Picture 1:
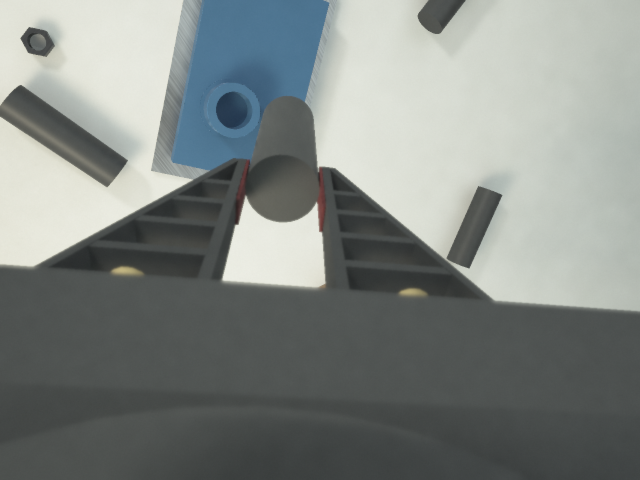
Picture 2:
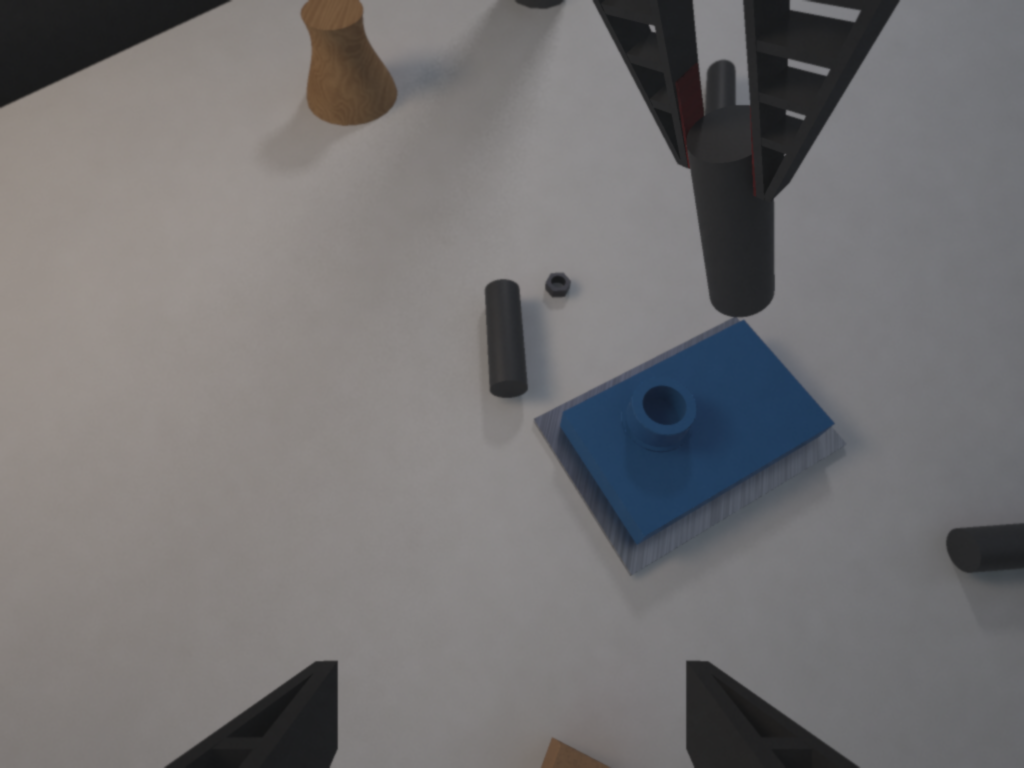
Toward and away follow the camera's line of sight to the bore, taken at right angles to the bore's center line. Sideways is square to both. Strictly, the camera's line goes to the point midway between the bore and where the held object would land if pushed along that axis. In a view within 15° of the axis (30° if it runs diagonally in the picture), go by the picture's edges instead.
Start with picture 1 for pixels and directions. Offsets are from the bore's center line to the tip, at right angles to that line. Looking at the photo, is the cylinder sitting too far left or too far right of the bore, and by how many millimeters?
Too far right, 4.3 mm
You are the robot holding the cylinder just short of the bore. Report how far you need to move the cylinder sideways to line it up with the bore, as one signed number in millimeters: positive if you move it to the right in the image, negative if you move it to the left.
-4.3 mm
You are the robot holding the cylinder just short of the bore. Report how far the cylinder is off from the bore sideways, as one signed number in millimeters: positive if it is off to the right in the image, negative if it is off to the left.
+4.3 mm
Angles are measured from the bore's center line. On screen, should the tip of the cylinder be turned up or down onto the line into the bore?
down
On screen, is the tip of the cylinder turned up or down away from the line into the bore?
up
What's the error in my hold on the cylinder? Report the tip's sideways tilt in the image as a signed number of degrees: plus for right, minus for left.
17.6°
